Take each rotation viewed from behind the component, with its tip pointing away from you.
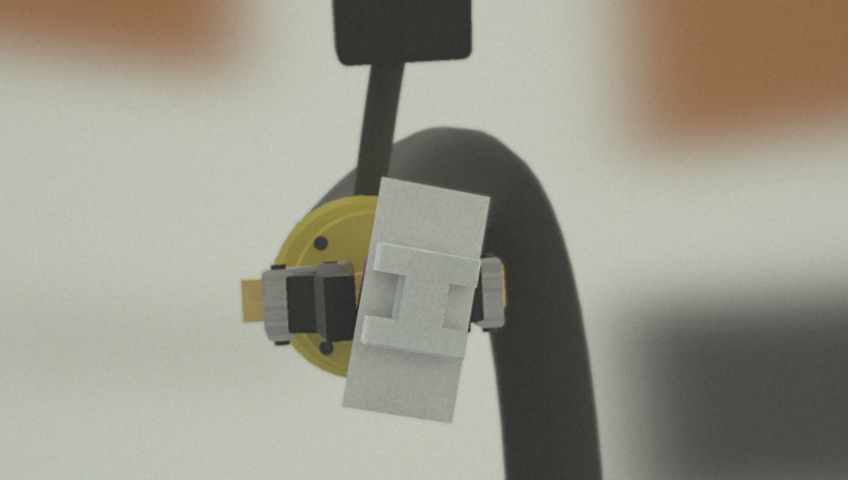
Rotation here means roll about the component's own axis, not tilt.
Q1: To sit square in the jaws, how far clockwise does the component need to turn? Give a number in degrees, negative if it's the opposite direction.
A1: 13
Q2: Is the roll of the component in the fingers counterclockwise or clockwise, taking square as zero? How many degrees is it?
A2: counterclockwise, 13°
